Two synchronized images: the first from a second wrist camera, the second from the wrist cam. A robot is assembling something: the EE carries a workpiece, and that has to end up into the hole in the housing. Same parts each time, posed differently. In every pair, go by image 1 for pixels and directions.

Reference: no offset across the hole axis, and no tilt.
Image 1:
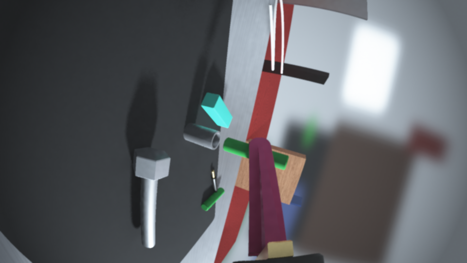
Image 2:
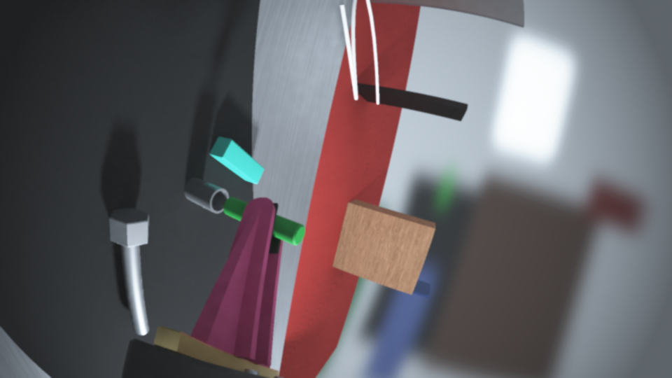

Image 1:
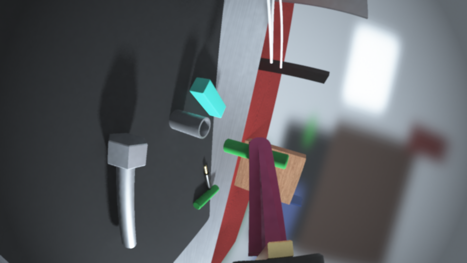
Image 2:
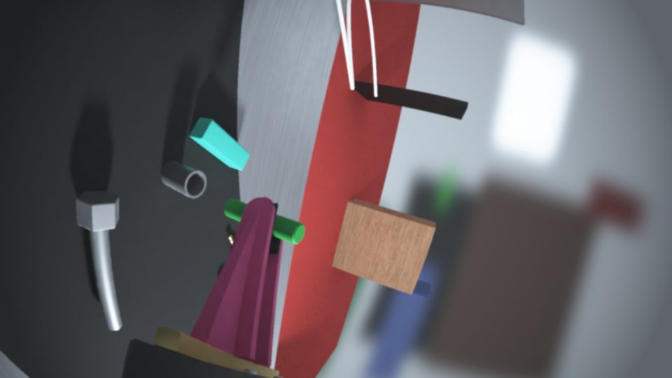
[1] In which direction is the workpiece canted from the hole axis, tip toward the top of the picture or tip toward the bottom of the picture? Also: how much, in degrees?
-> Down, 2°
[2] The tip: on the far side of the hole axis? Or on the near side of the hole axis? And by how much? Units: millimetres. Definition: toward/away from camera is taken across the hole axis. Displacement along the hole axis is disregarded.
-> Far side, 21.2 mm
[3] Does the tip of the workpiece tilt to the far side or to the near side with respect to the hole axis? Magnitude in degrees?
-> Far side, 2°
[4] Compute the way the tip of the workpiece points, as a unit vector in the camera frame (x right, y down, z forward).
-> [-0.90, -0.23, 0.38]
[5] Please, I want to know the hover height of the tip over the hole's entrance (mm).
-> 11.3 mm

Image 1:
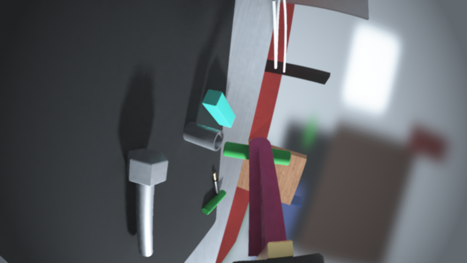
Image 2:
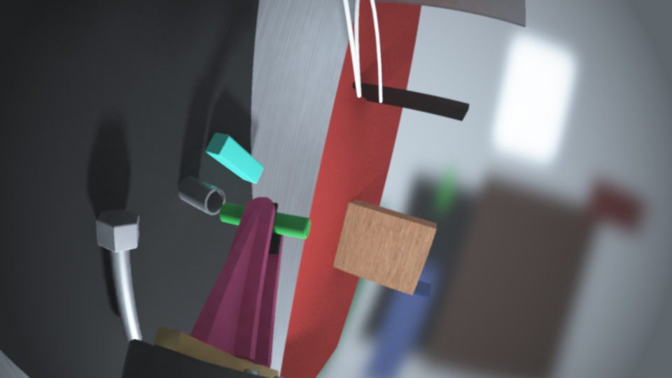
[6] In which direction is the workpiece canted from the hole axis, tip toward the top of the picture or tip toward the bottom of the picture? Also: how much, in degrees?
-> Down, 9°
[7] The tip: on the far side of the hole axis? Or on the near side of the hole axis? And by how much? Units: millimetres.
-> Far side, 4.6 mm
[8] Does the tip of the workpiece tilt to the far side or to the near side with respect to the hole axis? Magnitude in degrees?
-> Near side, 13°
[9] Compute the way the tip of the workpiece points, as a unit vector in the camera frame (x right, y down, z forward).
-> [-0.98, -0.15, 0.11]
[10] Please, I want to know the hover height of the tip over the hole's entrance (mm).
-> 4.4 mm
